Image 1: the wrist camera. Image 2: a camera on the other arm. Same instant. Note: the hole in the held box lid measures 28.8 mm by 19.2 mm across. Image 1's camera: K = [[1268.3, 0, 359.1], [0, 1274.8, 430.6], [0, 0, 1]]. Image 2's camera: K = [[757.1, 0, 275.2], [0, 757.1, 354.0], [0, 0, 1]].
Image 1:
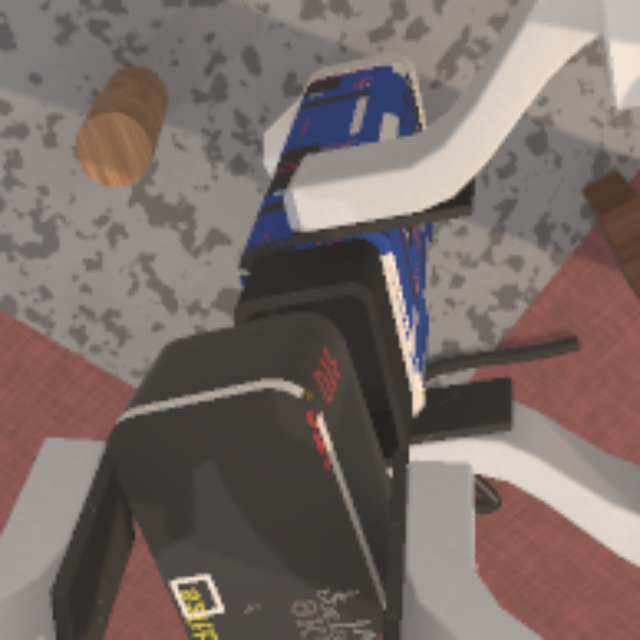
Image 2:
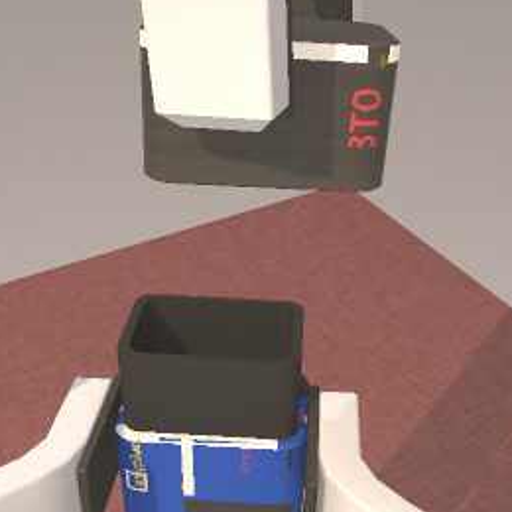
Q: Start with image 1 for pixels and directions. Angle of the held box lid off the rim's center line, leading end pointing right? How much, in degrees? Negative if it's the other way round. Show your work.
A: Leading end at (283, 448)
10 mm back along its center line: (264, 496)
If it were straight, that would be at (271, 497)
The difference has a component of 6.7 px left
At about 9.47 px/mm, that's 6.7 / 9.47 = 0.7 mm
Its rear end leans asin(0.7 / 10) = 4° that way, so its leading end points right
Answer: 4
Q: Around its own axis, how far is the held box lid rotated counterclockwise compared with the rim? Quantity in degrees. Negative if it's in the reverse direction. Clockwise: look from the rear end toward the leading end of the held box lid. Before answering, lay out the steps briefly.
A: Across its leading end, its midline runs from (194, 465) to (375, 430)
Matched to the rim, that would run from (192, 459) to (376, 436)
So it's rolled about 4° counterclockwise
Answer: 4
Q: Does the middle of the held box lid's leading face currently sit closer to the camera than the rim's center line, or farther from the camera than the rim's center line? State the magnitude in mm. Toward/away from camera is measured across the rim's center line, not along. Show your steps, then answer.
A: Image 1: leading end at (283, 448), rim at (323, 387)
Image 2: leading end at (263, 163), rim at (214, 326)
Let g be the gap along the axis, d the offset away from image 1's camera, and s the offset to the right in image 1
s ≈ -3.2 mm
In image 1 it looks 7.6 mm out along the axis: 0.49 g + 0.87 d + 0.02 s = 7.6
In image 2 it looks 22.7 mm out along the axis: 0.84 g + 0.28 d - 0.45 s = 22.7
Solving: g = 27.5 mm, d = -6.7 mm
Answer: 6.7 mm closer
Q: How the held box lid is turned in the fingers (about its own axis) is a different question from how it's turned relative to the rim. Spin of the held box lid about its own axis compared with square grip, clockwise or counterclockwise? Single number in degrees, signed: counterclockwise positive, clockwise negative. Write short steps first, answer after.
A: Across its leading end, its midline runs from (194, 465) to (375, 430)
Square in the fingers, that would run from (188, 438) to (379, 458)
So it's rolled about 19° counterclockwise
Answer: 19
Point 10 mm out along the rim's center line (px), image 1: (315, 425)
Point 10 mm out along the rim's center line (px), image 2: (213, 271)
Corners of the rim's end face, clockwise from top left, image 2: (138, 293), (304, 302), (301, 365), (112, 355)
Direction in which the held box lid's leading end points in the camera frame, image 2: [-0.06, 0.86, 0.51]
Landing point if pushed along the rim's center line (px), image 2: (259, 328)
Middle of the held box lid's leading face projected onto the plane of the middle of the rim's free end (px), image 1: (308, 339)
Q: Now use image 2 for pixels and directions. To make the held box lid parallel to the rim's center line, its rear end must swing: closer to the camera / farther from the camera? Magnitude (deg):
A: 4 degrees closer
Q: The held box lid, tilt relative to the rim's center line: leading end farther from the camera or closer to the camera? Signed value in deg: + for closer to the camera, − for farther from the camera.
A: 4
